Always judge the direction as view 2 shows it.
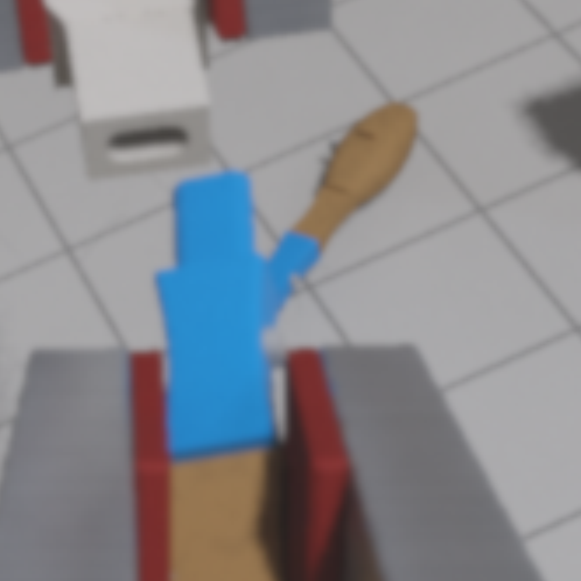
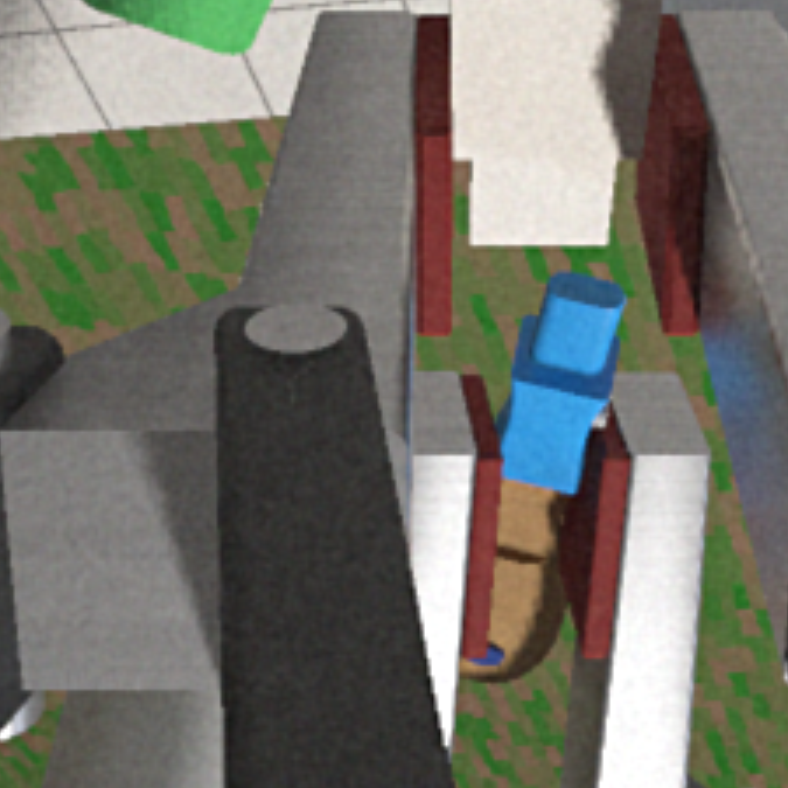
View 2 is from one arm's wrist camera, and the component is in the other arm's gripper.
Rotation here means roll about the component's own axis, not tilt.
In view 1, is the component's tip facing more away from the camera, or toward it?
Away

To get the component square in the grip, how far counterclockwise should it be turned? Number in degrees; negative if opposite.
+15
